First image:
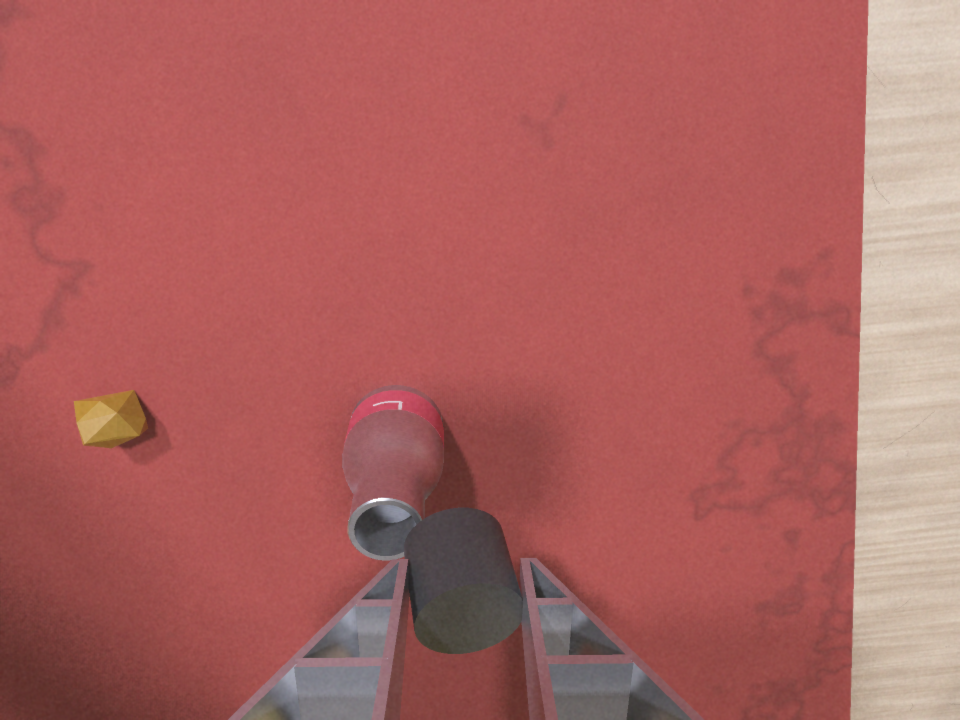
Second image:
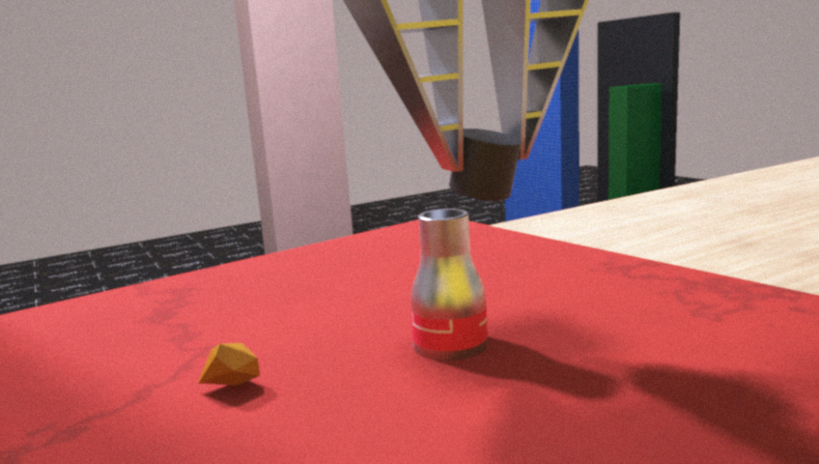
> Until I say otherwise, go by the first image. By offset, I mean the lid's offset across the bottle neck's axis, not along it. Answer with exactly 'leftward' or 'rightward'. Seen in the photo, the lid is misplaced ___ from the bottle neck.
rightward

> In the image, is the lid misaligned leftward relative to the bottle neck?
No

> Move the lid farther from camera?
Yes

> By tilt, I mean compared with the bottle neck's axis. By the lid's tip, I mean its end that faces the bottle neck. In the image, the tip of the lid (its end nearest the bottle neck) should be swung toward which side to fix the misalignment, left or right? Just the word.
right

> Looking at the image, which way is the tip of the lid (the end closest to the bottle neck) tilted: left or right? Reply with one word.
left

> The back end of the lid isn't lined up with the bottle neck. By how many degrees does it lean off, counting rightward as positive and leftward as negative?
+9°

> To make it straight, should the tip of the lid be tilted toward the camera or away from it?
The tip should be tilted 11° away from the camera.

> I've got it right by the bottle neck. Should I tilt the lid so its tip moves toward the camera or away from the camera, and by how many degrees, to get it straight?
Tip away from the camera, 11°
